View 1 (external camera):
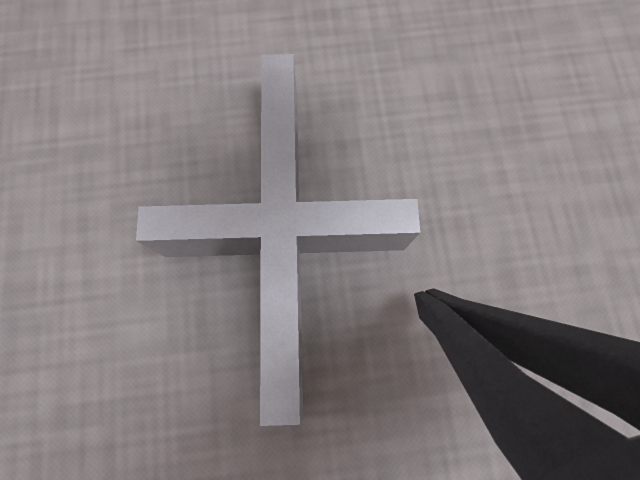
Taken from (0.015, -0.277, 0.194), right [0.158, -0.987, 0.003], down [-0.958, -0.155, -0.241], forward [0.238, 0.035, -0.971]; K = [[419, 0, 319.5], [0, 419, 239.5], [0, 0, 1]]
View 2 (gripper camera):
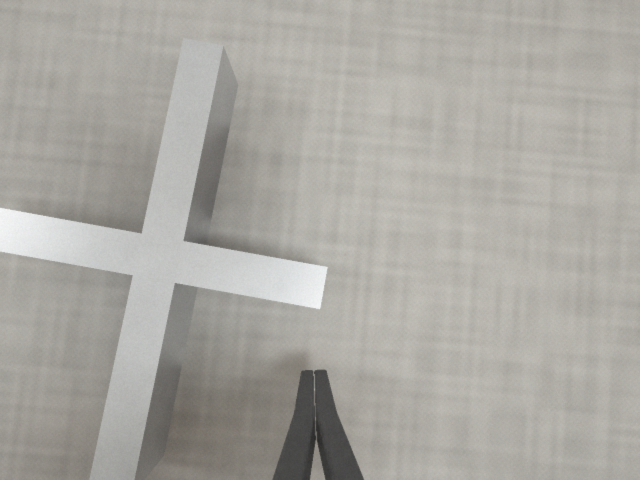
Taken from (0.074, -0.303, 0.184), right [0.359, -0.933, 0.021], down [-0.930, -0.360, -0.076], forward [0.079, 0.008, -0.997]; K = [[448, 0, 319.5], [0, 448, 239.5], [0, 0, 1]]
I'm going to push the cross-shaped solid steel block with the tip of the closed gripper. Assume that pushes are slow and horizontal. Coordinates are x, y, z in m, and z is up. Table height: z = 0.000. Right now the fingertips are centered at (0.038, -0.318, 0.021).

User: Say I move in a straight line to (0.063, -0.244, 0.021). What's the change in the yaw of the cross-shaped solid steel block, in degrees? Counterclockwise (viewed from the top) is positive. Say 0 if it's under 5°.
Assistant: 0

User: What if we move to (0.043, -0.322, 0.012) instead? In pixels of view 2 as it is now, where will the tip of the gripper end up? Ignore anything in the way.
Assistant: (328, 367)

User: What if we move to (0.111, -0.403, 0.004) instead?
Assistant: (574, 276)
